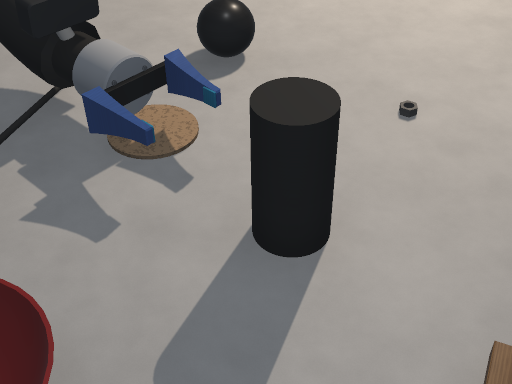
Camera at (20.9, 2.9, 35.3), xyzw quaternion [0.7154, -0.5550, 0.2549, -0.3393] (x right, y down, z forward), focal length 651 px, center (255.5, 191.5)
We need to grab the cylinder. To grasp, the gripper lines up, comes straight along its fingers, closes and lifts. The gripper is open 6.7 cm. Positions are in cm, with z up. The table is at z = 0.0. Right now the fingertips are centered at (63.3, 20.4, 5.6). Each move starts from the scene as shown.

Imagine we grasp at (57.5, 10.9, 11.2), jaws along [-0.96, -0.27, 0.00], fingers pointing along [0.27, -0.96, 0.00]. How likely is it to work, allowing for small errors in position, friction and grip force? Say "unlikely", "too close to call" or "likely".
likely

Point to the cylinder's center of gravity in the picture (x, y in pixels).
(292, 170)

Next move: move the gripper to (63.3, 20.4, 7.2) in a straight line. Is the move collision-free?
Yes.
